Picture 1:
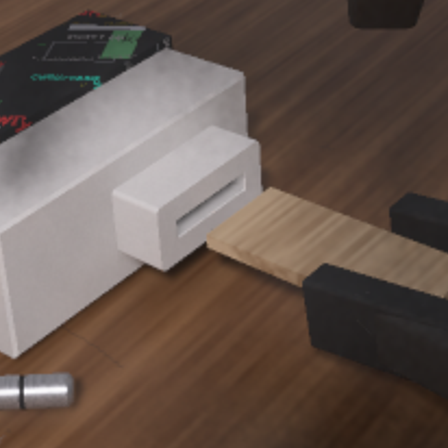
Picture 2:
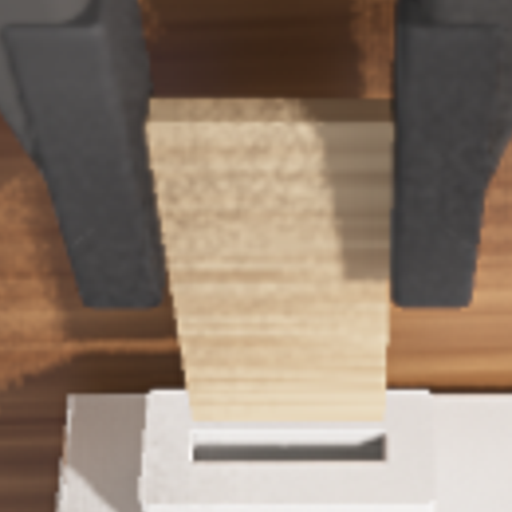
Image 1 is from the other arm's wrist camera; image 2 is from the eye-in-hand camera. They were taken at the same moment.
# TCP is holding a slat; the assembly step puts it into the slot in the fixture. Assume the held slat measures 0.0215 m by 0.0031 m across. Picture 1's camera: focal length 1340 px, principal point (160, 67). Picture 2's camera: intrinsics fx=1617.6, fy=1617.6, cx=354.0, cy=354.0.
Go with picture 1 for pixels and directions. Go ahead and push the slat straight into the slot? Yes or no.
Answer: Yes. It's lined up and straight, so slide it straight in.
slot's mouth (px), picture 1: (212, 204)
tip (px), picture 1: (238, 216)
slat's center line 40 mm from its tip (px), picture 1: (404, 282)
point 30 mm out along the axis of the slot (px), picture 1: (329, 251)
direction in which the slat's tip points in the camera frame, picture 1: [-0.75, -0.25, 0.61]
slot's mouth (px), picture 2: (288, 445)
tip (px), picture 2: (288, 411)
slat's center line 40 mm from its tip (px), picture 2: (274, 179)
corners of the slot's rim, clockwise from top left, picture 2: (193, 431), (384, 431), (385, 460), (191, 460)
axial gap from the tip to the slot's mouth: 7 mm
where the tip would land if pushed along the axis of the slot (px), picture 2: (291, 445)
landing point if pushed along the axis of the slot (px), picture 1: (211, 205)
